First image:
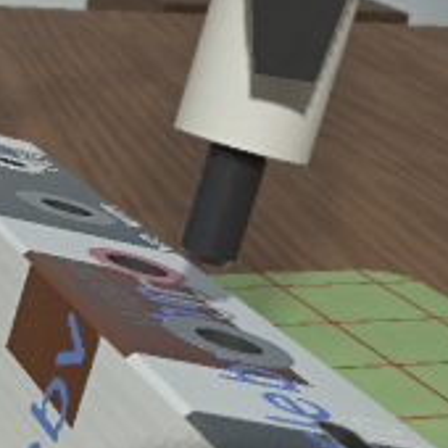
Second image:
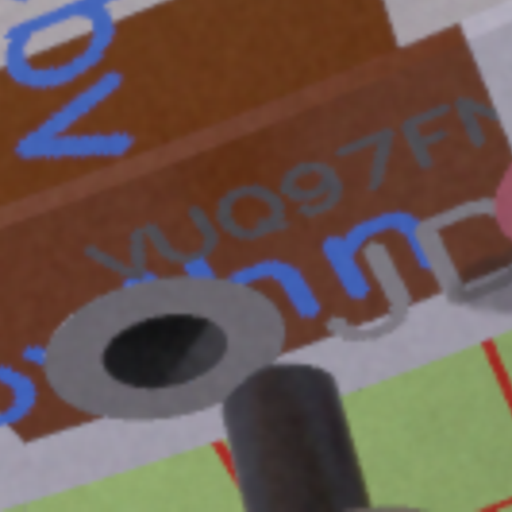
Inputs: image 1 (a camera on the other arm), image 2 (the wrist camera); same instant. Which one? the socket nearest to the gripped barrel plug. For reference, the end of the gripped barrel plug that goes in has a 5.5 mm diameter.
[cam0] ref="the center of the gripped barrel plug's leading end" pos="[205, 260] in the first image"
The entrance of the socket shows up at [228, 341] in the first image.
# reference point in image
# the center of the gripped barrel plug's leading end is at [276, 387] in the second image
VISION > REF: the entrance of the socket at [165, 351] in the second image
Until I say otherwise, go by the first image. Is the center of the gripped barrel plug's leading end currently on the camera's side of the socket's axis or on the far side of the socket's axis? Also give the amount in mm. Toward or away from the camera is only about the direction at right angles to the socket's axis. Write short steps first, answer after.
The first image: tip at [205, 260], socket at [228, 341]
The second image: tip at [276, 387], socket at [165, 351]
Let g be the gap along the axis, d the offset away from the first image's camera, and s the offset to the right in the first image
s ≈ -4.2 mm
In the first image it looks 6.3 mm out along the axis: 0.97 g + 0.22 d = 6.3
In the second image it looks 4.8 mm across the axis (right is positive): 0.97 d - 0.22 s = 4.8
Solving: g = 5.6 mm, d = 4.0 mm
=> 4.0 mm to the far side

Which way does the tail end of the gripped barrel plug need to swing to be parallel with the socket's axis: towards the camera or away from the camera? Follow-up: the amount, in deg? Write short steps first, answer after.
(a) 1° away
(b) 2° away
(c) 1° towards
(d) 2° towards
If it were straight, the gripped barrel plug would be seen about 80° from end-on
It's seen about 82° from end-on
Its tail end leans 82 - 80 = 2° away from the camera, so its tip points towards the camera
=> d

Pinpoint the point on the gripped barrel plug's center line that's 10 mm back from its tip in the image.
[237, 155]

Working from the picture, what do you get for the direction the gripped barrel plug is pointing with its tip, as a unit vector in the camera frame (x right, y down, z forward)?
[-0.26, 0.95, 0.18]

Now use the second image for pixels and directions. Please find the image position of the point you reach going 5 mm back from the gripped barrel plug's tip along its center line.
[298, 474]

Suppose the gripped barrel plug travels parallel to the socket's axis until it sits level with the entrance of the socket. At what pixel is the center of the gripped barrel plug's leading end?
[256, 295]

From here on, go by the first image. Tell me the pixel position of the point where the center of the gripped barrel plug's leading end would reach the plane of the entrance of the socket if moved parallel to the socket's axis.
[186, 317]

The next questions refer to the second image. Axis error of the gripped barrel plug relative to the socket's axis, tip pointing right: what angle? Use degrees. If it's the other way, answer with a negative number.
-2

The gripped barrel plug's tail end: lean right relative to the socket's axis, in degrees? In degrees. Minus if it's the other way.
2
